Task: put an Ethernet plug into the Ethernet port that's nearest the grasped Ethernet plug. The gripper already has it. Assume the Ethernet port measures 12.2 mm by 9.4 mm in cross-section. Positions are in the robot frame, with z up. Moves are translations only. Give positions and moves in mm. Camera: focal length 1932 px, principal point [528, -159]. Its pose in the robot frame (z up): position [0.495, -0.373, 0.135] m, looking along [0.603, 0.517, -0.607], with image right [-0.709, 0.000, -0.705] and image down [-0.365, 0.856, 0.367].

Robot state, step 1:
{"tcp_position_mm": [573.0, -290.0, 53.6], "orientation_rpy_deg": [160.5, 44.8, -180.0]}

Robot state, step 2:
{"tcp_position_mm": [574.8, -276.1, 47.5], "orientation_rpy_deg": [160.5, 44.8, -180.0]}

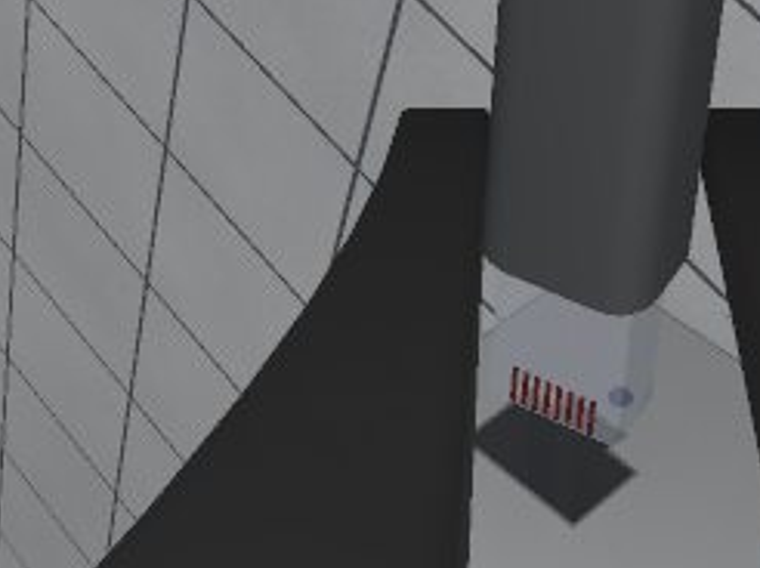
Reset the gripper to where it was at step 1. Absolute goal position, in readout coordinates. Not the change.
[573.0, -290.0, 53.6]
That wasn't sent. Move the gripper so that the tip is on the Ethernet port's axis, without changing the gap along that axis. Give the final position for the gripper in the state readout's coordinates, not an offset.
[574.6, -276.1, 50.0]
